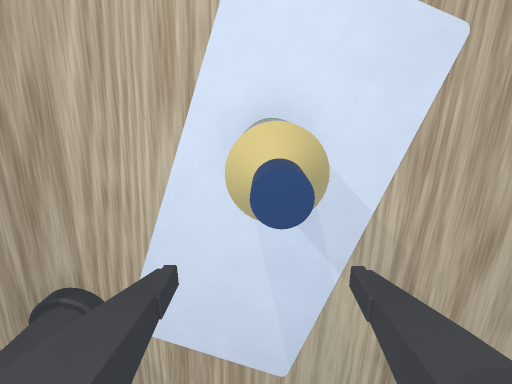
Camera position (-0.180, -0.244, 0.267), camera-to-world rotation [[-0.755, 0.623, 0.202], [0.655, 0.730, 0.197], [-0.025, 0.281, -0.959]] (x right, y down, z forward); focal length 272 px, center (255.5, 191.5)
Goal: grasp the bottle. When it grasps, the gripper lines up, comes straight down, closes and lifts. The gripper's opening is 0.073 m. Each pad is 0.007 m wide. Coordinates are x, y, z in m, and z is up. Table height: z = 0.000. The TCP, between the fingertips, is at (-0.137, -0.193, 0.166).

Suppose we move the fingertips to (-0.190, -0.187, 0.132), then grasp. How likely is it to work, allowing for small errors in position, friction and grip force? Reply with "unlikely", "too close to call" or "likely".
unlikely
